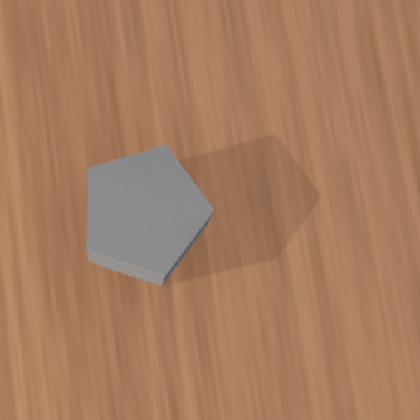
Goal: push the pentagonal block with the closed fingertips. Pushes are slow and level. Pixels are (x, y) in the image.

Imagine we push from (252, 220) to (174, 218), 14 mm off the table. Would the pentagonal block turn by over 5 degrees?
No.
